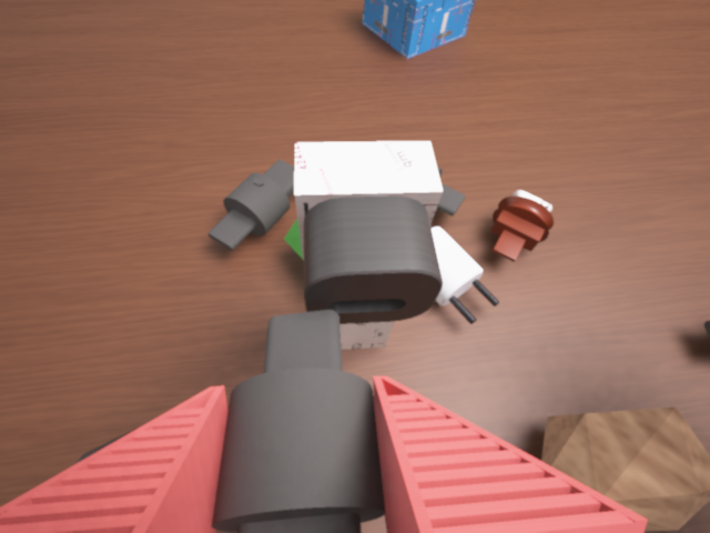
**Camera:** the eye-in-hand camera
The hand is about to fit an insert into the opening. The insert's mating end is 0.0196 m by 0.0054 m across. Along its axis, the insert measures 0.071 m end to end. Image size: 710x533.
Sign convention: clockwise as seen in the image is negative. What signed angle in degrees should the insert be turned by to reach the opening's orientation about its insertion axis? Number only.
-8
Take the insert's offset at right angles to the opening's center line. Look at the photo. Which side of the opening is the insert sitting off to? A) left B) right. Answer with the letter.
A
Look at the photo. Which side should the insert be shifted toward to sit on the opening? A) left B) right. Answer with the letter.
B
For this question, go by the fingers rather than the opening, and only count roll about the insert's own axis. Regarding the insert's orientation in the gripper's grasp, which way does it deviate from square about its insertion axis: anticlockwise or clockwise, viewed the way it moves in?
Anticlockwise
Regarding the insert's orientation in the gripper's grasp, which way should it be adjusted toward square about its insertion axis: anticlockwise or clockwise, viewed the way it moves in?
Clockwise
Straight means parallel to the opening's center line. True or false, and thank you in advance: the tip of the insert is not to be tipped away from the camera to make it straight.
True
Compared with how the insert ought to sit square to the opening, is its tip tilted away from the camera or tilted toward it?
Away from the camera
